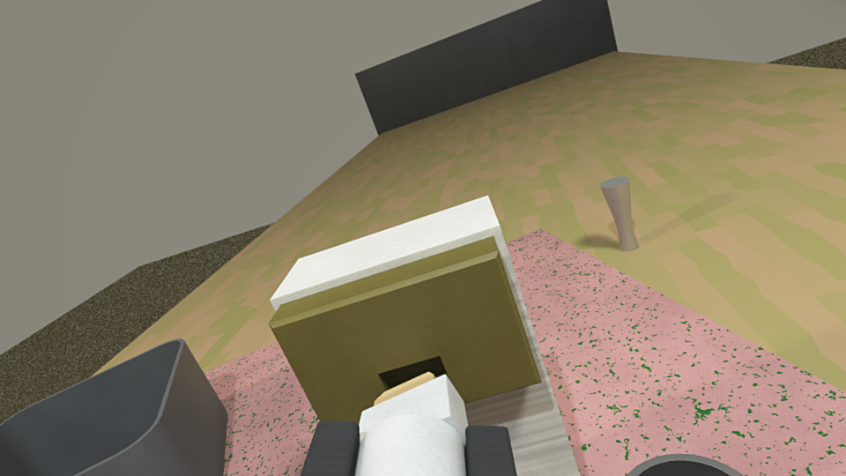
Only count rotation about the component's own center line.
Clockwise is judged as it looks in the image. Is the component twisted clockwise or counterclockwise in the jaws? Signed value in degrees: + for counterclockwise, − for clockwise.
30
